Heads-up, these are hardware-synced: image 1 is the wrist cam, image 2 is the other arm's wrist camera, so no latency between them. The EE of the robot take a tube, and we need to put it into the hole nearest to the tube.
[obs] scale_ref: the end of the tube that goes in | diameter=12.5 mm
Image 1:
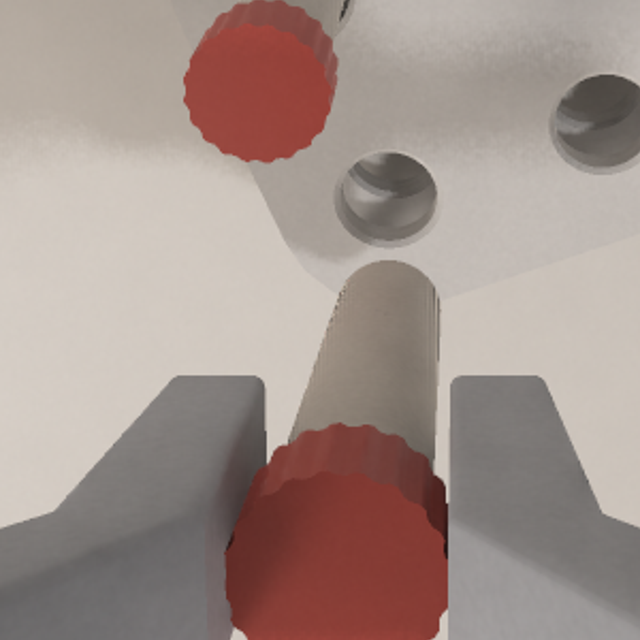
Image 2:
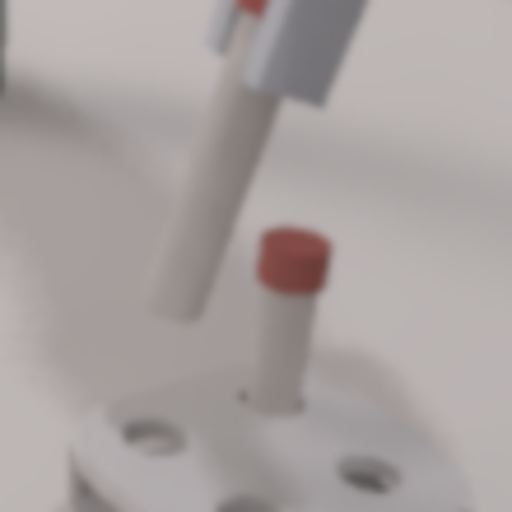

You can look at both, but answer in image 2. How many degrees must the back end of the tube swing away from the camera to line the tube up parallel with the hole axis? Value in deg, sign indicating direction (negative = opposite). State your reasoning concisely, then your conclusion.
If it were straight, the tube would be seen about 63° from end-on
It's seen about 68° from end-on
Its back end leans 68 - 63 = 5° away from the camera, so its tip points towards the camera
So: -5
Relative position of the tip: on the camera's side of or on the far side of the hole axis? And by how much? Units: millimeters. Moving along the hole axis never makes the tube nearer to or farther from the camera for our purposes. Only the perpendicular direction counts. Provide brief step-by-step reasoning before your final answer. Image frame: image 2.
Image 2: tip at (170, 308), hole at (157, 435)
Image 1: tip at (389, 309), hole at (388, 199)
Let g be the gap along the axis, d the offset away from image 2's camera, and s the offset to the right in image 2
s ≈ 0.2 mm
In image 2 it looks 25.2 mm out along the axis: 0.84 g + 0.54 d = 25.2
In image 1 it looks 1.5 mm across the axis (right is positive): -0.98 d + 0.19 s = 1.5
Solving: g = 31.0 mm, d = -1.5 mm
So: Camera's side, 1.5 mm
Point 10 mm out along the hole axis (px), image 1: (385, 230)
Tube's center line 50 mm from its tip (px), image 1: (358, 467)
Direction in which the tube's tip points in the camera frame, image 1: [0.00, -0.16, 0.99]
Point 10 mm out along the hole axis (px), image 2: (161, 395)
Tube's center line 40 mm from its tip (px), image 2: (238, 122)
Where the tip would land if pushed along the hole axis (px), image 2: (158, 439)
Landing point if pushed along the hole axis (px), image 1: (398, 200)
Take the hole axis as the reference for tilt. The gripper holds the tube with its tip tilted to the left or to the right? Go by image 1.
The tip is tilted to the right.
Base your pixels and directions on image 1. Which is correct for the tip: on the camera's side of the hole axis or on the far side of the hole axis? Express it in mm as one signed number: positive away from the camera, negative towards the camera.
0.1
